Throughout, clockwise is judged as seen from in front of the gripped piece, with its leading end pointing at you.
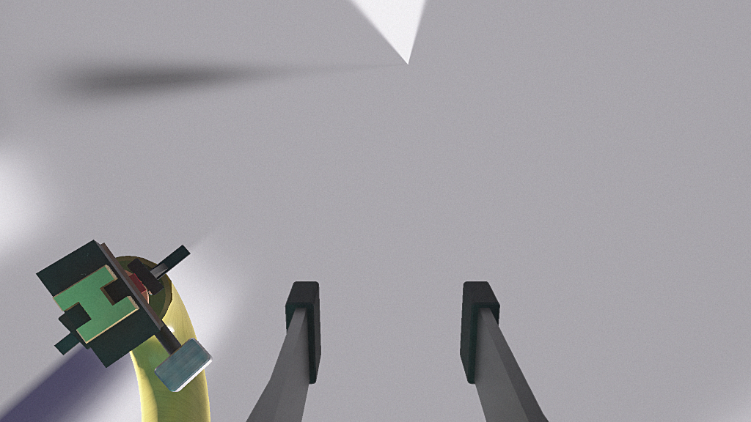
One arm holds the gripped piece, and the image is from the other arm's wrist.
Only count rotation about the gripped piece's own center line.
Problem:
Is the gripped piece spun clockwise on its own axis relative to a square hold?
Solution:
Yes
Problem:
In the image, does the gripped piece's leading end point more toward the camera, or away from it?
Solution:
Toward
